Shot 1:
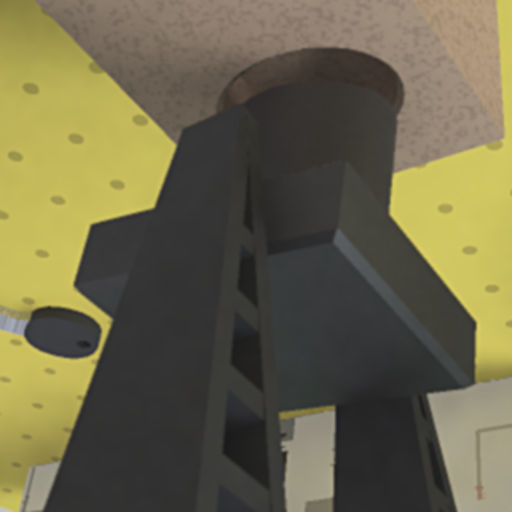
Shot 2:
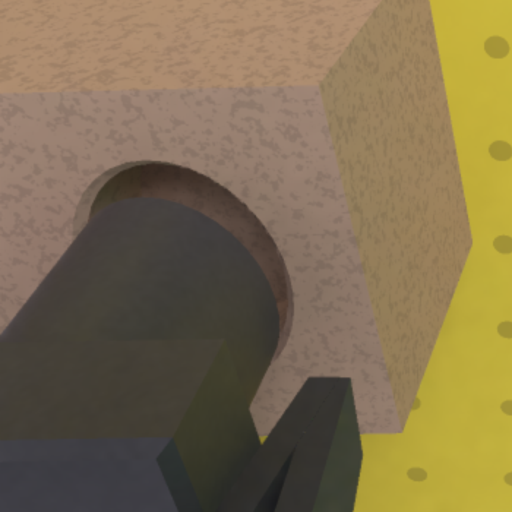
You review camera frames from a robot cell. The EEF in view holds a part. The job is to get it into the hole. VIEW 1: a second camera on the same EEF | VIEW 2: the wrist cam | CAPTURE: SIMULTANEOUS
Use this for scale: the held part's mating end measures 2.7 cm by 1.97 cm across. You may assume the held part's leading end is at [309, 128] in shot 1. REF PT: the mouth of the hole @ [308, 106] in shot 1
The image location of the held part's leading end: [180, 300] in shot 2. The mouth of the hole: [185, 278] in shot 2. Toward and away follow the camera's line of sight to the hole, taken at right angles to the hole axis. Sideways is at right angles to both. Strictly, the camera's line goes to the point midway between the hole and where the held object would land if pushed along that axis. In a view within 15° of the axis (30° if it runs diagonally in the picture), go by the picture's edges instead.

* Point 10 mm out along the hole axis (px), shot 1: [303, 157]
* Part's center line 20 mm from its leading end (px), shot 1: [292, 241]
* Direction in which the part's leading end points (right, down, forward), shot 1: [0.14, -0.79, 0.60]
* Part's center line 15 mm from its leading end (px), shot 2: [112, 412]
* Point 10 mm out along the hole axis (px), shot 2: [139, 341]
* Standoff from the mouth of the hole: 3.5 mm
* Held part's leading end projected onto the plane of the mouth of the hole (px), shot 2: [195, 279]
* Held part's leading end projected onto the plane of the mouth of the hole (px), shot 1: [311, 111]

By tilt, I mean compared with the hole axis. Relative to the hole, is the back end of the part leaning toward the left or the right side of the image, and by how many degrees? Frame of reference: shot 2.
Toward the right side, 3 degrees

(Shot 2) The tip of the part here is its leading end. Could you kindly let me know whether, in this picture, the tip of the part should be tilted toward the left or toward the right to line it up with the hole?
The tip should be tilted toward the right.

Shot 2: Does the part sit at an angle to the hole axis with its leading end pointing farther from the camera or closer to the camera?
Closer

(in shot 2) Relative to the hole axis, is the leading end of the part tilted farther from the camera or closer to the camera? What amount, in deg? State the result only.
2 degrees closer

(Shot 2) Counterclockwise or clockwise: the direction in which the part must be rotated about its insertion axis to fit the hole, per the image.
counterclockwise

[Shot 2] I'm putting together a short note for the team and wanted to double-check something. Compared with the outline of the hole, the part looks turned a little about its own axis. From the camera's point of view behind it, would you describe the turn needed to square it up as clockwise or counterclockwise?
Counterclockwise

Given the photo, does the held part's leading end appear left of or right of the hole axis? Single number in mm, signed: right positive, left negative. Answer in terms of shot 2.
+0.9

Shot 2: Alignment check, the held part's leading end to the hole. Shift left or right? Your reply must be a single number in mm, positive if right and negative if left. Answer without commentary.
-0.9

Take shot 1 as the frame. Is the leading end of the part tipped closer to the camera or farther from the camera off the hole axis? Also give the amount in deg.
3 degrees closer

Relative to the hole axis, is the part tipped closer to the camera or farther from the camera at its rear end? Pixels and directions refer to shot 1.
Farther

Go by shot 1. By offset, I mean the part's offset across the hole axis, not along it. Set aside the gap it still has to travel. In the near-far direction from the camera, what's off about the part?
It's too far from the camera.
